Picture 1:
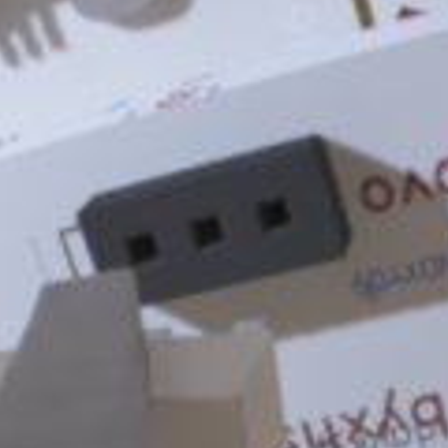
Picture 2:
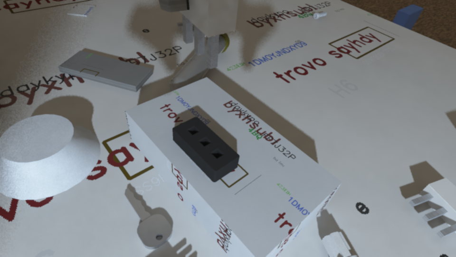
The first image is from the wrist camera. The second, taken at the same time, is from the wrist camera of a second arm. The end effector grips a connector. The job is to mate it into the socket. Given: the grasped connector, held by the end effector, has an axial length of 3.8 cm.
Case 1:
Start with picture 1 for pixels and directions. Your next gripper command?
Turn the connector 9° anticlockwise, as seen from its rear end. Move the connector 5.0 mm to the left and 3.8 mm toward the bottom of the picture. Then slide it straight in.
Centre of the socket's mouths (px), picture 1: [208, 233]
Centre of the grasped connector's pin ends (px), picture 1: [160, 341]
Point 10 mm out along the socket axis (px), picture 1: [197, 251]
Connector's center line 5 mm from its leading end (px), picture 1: [150, 354]
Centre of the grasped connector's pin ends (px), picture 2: [199, 53]
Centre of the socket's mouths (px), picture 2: [205, 141]
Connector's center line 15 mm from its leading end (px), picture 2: [199, 23]
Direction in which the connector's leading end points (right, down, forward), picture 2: [-0.08, 0.69, 0.72]
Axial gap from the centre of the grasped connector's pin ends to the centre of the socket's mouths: 59.2 mm
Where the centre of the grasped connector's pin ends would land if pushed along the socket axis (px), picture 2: [196, 137]
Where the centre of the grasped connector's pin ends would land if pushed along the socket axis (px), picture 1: [238, 214]
